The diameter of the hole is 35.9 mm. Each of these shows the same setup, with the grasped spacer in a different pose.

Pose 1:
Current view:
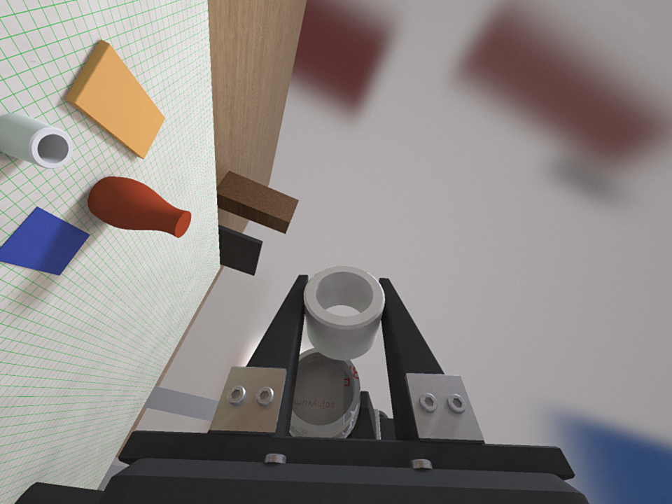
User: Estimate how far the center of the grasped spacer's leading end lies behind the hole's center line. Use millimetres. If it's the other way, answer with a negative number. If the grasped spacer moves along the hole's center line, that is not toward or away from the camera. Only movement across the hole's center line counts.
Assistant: 16
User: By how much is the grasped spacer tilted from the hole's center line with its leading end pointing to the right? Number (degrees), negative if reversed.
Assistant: 1
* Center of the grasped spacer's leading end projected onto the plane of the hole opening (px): (339, 354)

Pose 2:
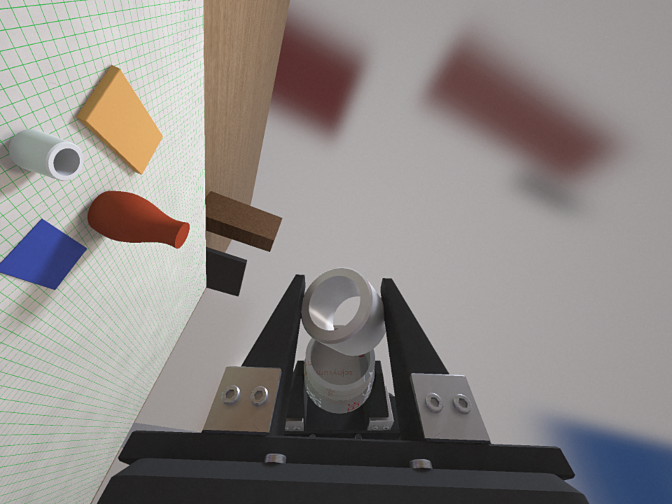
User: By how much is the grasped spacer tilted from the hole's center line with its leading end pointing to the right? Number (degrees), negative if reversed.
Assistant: 25
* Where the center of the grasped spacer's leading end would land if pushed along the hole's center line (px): (350, 354)

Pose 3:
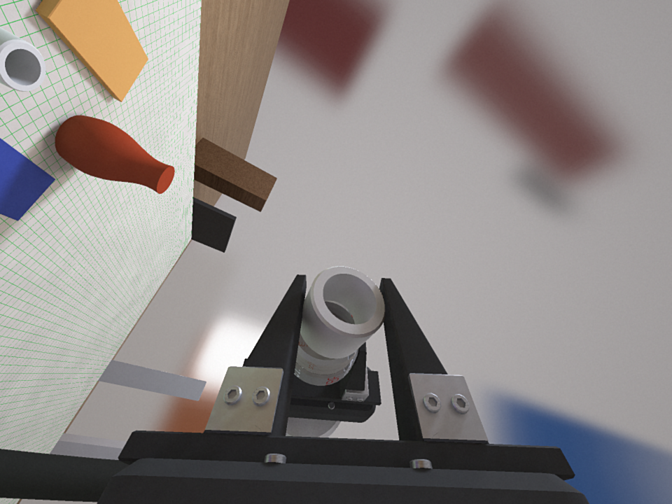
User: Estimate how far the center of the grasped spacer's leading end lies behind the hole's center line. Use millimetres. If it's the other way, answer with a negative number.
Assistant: -4
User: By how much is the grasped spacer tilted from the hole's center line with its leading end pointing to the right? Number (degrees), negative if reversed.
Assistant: -10
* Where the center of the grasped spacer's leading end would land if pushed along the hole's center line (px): (328, 336)

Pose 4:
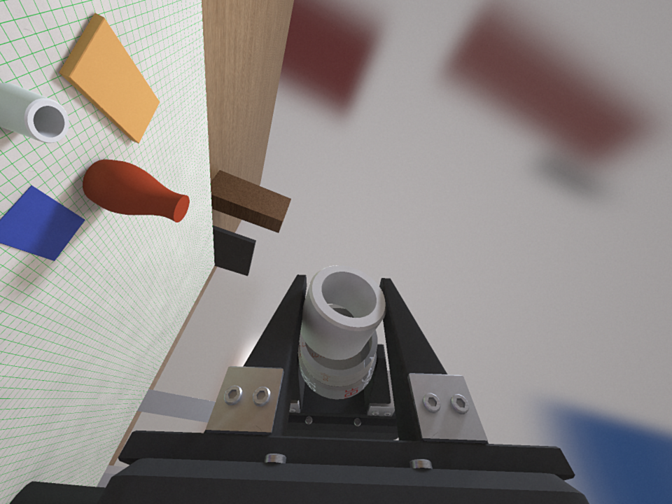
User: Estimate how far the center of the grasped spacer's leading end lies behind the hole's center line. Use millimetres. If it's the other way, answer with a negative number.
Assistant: -1
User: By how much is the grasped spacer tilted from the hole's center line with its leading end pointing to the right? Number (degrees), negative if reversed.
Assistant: -14
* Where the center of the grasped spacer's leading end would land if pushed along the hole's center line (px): (333, 336)

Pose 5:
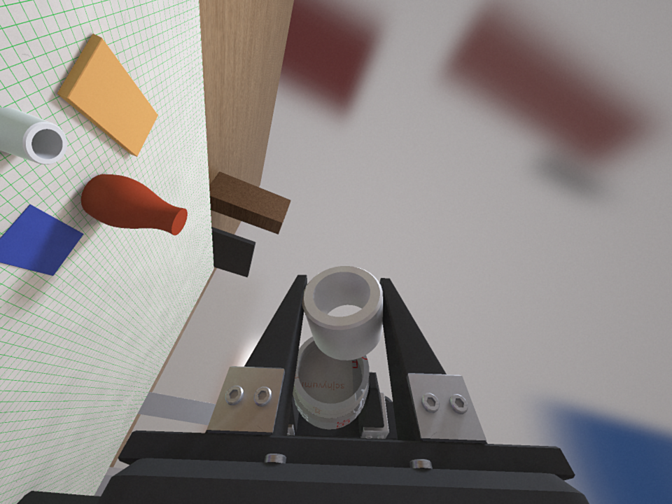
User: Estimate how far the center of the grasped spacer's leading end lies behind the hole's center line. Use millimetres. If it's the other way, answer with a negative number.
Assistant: 9
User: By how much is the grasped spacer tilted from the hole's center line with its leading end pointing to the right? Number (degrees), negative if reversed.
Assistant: 9
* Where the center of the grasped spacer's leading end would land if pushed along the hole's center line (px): (343, 351)

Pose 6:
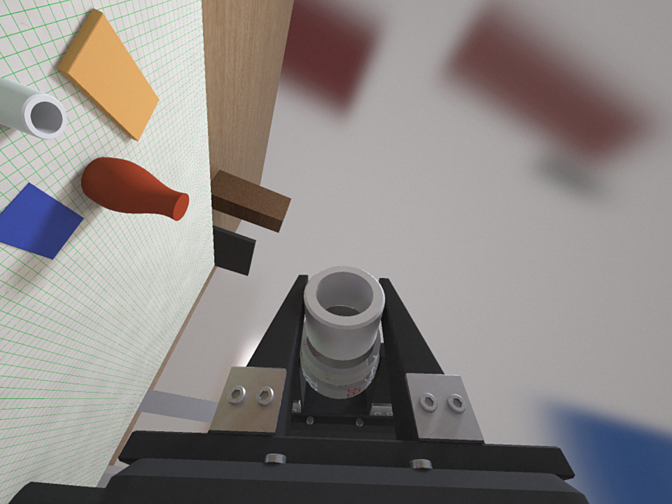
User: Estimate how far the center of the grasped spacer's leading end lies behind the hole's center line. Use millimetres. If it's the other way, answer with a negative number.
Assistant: 0
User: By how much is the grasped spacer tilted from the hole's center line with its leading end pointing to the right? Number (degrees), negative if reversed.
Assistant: 0
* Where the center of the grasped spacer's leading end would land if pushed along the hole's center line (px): (340, 333)
